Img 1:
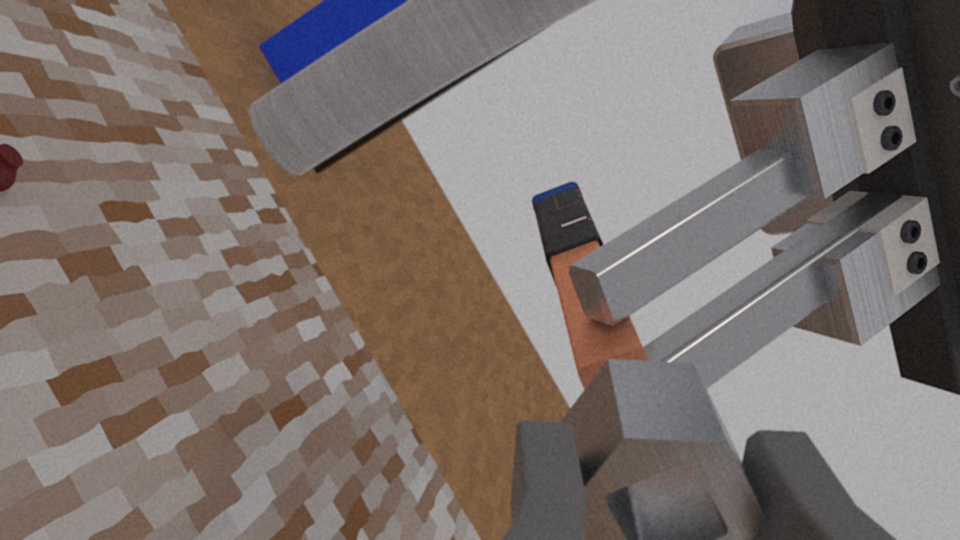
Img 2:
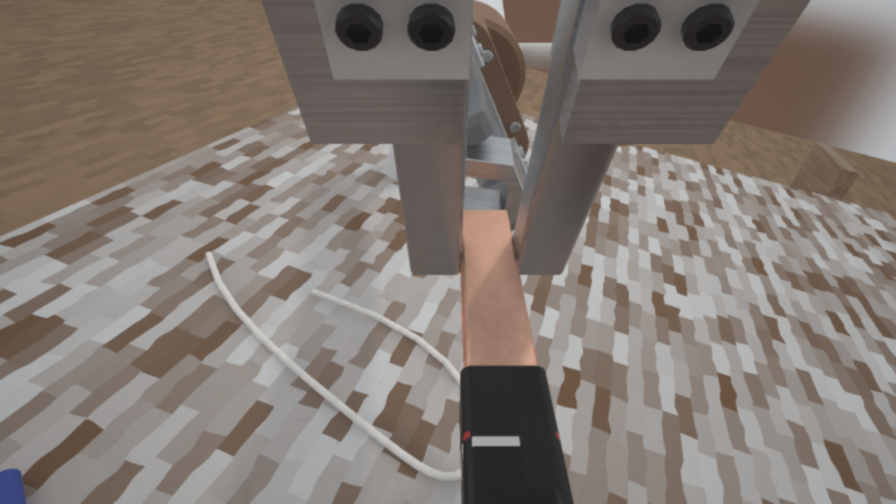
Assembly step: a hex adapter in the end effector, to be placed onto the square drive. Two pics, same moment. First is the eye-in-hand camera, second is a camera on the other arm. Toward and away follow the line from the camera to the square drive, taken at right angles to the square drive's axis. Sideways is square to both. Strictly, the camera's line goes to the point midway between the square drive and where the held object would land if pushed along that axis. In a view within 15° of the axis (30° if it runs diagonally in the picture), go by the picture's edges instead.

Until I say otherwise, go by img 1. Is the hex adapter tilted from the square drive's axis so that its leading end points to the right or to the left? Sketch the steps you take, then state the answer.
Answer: Leading end at (643, 424)
20 mm back along its center line: (662, 498)
If it were straight, that would be at (671, 502)
The difference has a component of 7.0 px to the left
At about 7.16 px/mm, that's 7.0 / 7.16 = 1.0 mm
Its tail end leans asin(1.0 / 20) = 3° that way, so its leading end points to the right
Answer: right

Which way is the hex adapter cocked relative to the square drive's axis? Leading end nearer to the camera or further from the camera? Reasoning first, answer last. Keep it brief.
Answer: Leading end at (643, 424)
20 mm back along its center line: (662, 498)
If it were straight, that would be at (671, 502)
The difference has a component of 6.1 px nearer to the camera
At about 5.75 px/mm, that's 6.1 / 5.75 = 1.1 mm
Its tail end leans asin(1.1 / 20) = 3° that way, so its leading end points further from the camera
Answer: further

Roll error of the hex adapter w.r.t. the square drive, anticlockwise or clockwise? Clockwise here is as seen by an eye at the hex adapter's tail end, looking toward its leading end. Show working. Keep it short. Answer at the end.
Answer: Across its leading end, its midline runs from (578, 451) to (710, 396)
Matched to the square drive, that would run from (575, 444) to (713, 403)
So it's rolled about 7° anticlockwise
Answer: anticlockwise

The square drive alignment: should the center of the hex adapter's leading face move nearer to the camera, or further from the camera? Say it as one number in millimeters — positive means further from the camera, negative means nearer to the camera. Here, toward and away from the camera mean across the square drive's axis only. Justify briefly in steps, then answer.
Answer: Img 1: leading end at (643, 424), square drive at (620, 386)
Img 2: leading end at (484, 199), square drive at (482, 230)
Let g be the gap along the axis, d the offset away from img 1's camera, and s the offset to the right in img 1
s ≈ 1.7 mm
In img 1 it looks 6.9 mm out along the axis: 0.53 g + 0.85 d - 0.01 s = 6.9
In img 2 it looks 1.3 mm across the axis (right is positive): -0.99 d + 0.11 s = 1.3
Solving: g = 14.9 mm, d = -1.1 mm
Answer: 1.1

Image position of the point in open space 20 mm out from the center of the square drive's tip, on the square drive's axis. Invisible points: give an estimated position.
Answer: (641, 450)

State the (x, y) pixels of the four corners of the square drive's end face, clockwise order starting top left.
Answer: (575, 369), (642, 346), (663, 403), (598, 425)

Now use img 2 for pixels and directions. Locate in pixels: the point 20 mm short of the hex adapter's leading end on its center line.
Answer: (483, 174)

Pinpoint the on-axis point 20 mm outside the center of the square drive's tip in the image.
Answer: (479, 197)

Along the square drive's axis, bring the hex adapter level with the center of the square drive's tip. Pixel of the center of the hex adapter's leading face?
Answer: (487, 225)

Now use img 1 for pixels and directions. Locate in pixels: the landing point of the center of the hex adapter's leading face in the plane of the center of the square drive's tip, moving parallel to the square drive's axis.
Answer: (627, 378)
